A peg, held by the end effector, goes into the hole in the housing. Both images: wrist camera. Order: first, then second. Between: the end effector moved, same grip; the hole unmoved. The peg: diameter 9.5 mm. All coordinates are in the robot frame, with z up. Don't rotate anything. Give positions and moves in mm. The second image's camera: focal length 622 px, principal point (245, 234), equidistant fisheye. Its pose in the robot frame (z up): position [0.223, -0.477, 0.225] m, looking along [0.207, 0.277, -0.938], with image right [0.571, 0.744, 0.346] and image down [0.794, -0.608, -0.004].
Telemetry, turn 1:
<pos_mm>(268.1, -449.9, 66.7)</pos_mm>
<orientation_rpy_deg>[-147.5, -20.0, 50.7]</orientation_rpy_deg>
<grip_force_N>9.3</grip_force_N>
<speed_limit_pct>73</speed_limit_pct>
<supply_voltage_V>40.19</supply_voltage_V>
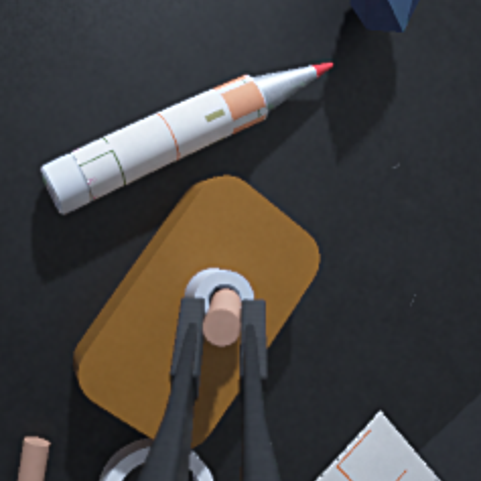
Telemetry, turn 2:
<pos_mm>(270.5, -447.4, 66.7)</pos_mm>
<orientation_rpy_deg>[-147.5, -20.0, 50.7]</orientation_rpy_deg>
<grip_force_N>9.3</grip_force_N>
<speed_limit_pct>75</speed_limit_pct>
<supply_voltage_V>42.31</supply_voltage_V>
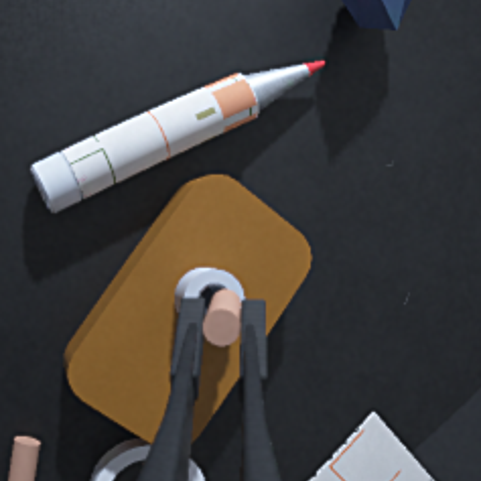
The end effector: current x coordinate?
270.5 mm

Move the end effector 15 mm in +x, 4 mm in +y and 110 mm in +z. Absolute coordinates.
(285.5, -443.4, 176.7)
